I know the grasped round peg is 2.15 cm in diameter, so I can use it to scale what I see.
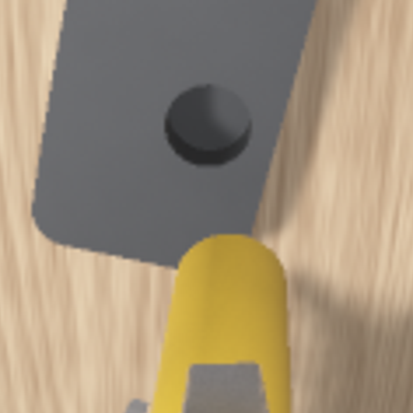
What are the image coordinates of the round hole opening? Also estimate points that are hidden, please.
(208,126)
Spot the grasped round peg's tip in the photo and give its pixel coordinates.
(230,284)
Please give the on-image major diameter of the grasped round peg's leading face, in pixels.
111 px
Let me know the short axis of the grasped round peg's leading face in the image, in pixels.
96 px
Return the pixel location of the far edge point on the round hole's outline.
(206,167)
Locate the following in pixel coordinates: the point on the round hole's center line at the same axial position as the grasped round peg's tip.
(200,217)
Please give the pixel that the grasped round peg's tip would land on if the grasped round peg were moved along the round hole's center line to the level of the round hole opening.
(231,177)
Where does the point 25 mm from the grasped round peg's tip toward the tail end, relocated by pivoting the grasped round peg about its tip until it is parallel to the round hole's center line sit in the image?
(230,350)
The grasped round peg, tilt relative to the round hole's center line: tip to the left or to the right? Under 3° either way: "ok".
ok
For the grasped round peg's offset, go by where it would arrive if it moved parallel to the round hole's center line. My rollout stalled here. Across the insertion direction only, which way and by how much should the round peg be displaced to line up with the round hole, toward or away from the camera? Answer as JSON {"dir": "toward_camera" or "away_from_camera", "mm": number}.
{"dir": "toward_camera", "mm": 13.7}
